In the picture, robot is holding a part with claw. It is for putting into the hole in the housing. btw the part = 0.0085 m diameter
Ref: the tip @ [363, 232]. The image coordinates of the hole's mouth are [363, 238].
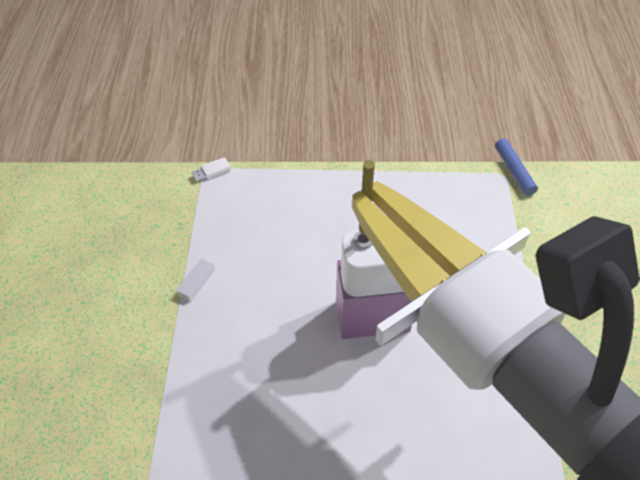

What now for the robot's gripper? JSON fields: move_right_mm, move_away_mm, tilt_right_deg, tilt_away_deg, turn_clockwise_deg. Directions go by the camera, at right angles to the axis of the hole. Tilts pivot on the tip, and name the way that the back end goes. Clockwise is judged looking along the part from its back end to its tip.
{"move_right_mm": 0.3, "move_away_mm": -0.4, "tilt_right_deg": 0, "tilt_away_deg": 0, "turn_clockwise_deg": 0}
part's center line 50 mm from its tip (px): [366, 190]
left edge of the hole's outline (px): [357, 237]
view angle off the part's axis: 37.8°
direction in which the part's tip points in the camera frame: [-0.01, 0.59, 0.80]
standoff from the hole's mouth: 6.9 mm
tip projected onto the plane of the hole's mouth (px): [363, 237]
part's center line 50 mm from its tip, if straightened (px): [366, 191]
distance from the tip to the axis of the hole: 0.5 mm
